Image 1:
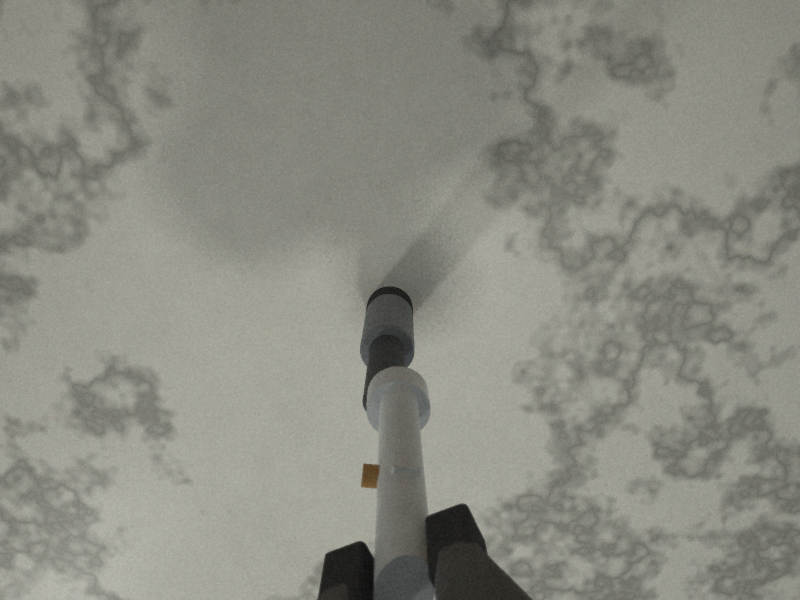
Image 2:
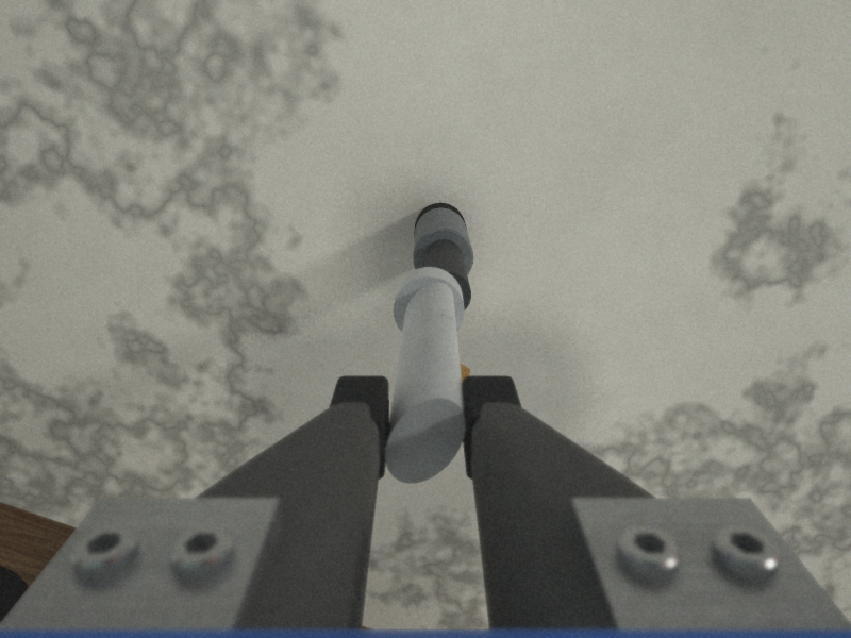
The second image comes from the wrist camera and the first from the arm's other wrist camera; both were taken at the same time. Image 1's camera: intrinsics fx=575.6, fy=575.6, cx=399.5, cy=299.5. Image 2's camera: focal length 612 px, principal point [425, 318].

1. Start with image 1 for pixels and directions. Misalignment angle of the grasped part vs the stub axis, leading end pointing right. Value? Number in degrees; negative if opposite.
-1
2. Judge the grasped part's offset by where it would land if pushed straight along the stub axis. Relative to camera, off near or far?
Near
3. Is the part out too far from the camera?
No
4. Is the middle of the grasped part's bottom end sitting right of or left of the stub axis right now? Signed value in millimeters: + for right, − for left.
4.1
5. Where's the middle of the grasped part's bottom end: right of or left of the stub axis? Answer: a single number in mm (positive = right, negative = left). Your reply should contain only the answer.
4.1
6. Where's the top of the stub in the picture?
[384, 401]
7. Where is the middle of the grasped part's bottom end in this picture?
[397, 393]
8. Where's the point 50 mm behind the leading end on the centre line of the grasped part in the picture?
[401, 499]
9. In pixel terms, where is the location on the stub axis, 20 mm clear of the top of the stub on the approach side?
[382, 436]
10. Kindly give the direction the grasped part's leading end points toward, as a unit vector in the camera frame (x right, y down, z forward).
[-0.02, -0.32, 0.95]
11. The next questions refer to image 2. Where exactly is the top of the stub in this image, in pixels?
[447, 295]
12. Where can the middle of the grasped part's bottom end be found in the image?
[429, 299]
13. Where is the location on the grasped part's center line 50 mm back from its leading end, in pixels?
[426, 374]
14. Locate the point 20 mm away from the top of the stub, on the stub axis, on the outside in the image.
[450, 320]
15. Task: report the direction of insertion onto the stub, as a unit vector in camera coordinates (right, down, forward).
[0.00, -0.35, 0.94]
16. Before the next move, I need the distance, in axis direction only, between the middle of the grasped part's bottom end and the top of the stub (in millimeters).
0.4 mm
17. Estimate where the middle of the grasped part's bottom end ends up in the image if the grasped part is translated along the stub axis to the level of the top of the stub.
[429, 298]
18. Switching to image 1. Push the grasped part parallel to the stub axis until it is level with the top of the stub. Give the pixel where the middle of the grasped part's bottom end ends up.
[397, 392]
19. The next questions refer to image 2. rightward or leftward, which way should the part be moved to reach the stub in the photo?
rightward
